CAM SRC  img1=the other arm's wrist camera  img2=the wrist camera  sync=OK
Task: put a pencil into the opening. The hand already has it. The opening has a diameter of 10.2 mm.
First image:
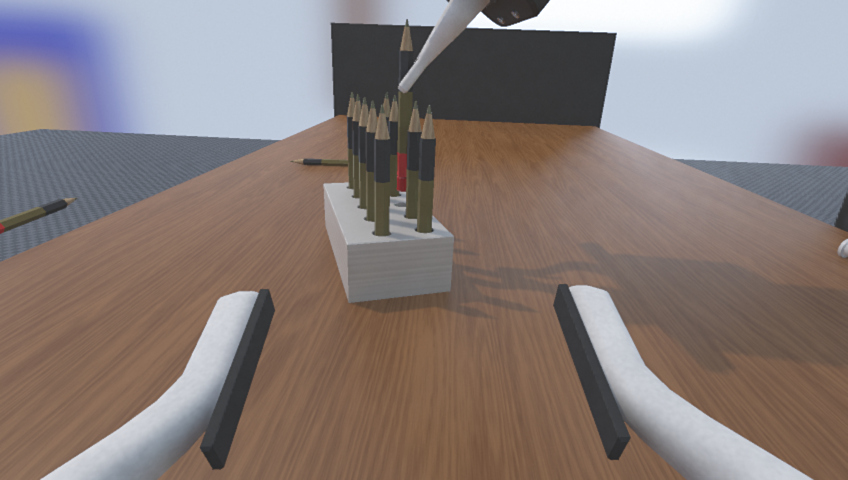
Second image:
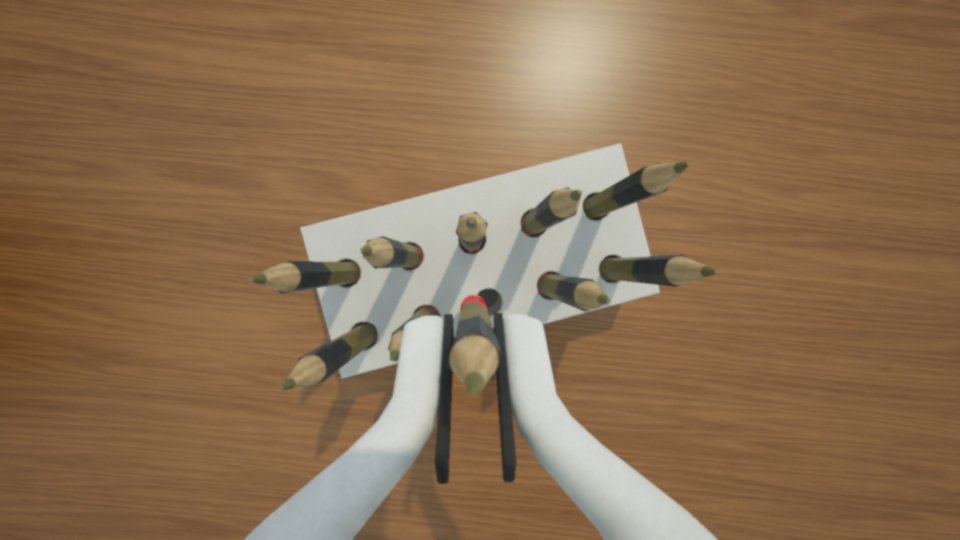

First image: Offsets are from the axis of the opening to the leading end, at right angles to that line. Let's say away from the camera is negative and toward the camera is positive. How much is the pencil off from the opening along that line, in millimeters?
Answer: +6 mm
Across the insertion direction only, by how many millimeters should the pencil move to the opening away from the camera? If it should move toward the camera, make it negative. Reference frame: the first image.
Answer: +6 mm
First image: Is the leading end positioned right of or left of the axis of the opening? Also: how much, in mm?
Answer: Right, 1 mm
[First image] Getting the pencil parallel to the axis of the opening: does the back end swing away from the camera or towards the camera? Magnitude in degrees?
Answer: 0°
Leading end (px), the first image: x=403, y=190
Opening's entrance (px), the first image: x=402, y=204
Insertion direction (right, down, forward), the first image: [-0.04, 0.93, 0.37]
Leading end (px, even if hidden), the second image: x=473, y=306
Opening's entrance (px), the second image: x=488, y=302
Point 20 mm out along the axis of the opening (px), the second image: x=491, y=307
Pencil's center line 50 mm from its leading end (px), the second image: x=473, y=329
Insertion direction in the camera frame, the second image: [-0.02, -0.01, 1.00]
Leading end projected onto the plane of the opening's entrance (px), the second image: x=473, y=303
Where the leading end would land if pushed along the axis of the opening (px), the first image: x=403, y=207
